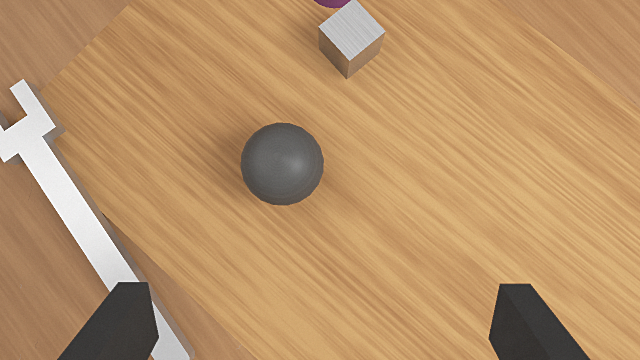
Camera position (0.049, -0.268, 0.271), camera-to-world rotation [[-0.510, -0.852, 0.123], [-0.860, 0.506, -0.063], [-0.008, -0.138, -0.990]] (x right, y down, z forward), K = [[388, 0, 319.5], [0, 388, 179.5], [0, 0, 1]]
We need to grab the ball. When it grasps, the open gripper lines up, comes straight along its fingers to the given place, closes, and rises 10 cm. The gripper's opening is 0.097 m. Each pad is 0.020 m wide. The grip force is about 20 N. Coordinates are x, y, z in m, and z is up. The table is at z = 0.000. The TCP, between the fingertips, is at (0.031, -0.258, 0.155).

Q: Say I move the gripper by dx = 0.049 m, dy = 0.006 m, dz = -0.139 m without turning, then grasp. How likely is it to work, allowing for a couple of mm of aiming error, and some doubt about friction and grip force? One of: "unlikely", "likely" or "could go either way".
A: unlikely

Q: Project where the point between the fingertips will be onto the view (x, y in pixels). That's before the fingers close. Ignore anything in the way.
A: (277, 206)

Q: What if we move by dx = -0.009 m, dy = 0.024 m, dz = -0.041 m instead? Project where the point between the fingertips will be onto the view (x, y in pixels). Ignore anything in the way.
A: (282, 341)
